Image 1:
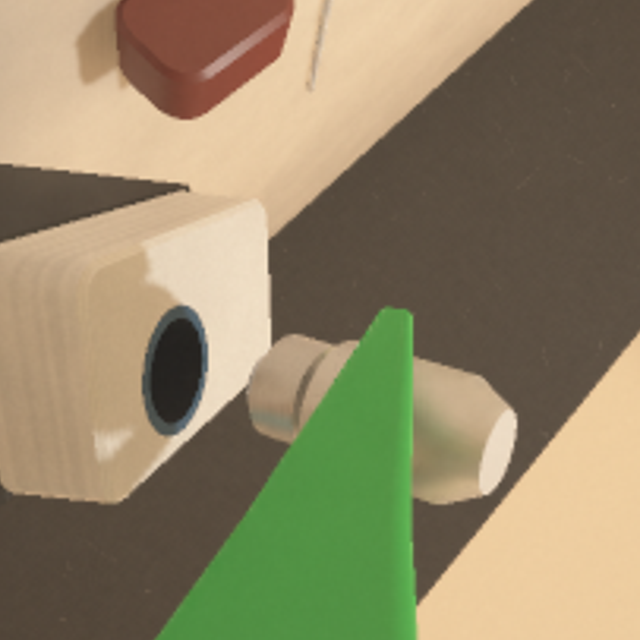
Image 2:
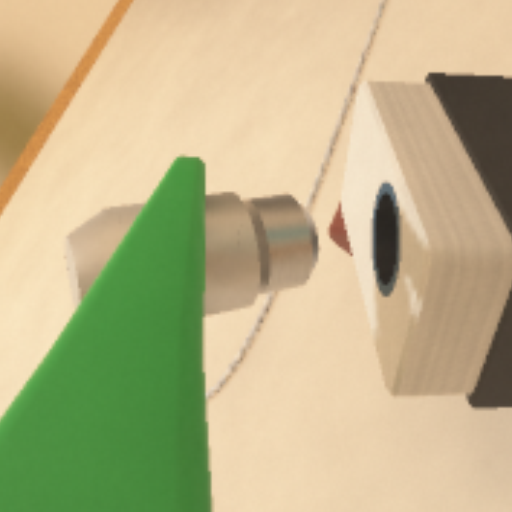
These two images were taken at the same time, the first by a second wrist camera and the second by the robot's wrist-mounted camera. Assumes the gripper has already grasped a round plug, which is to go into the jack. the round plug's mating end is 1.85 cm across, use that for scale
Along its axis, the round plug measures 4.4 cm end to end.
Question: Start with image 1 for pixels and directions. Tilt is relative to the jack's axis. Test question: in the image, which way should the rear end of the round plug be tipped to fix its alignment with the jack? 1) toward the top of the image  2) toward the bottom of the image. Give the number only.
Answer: 1

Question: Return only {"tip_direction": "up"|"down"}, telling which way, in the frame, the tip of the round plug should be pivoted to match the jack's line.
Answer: {"tip_direction": "down"}

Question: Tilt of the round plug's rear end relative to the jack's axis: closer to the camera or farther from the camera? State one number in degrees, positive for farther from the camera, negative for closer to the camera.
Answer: -15

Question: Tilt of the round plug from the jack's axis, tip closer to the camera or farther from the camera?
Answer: Farther
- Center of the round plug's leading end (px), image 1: (271, 381)
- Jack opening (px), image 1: (177, 370)
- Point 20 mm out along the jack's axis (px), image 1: (290, 383)
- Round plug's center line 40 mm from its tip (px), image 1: (476, 445)
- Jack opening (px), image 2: (385, 238)
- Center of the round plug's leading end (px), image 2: (304, 238)
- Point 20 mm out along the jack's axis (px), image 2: (287, 238)
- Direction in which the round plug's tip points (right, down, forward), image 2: [0.88, -0.14, 0.45]
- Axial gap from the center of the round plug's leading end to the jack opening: 16.6 mm
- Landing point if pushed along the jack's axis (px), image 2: (385, 238)
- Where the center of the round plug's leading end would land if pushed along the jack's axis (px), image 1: (177, 371)

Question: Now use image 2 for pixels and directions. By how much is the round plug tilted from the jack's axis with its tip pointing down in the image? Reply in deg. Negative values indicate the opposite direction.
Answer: -9

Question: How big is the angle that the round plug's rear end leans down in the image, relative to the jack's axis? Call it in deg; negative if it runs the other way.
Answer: 9
